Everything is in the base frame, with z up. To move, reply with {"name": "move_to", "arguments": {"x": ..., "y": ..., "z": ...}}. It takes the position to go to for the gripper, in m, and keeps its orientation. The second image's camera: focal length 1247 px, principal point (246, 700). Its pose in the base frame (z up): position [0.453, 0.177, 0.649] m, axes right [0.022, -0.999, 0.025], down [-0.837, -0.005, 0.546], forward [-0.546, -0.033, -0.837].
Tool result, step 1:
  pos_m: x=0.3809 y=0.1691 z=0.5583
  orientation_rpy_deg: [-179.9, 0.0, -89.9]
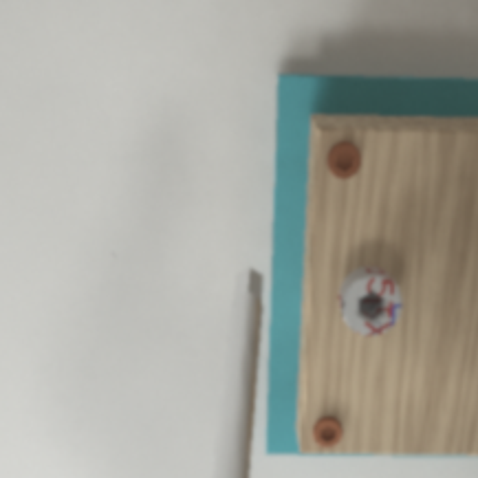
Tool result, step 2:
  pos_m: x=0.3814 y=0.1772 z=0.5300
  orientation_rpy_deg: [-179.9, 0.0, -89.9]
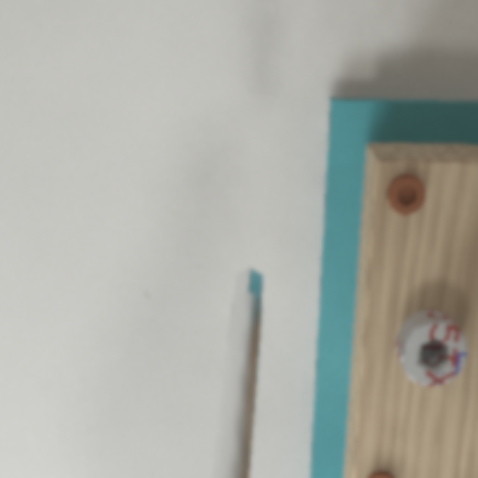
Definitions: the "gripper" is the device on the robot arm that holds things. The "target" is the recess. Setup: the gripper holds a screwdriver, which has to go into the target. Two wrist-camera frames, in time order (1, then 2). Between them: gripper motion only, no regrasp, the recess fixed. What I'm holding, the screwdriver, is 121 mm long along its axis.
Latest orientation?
[-179.9, 0.0, -89.9]
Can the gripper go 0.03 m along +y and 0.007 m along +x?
{"name": "move_to", "arguments": {"x": 0.3884, "y": 0.2072, "z": 0.5300}}
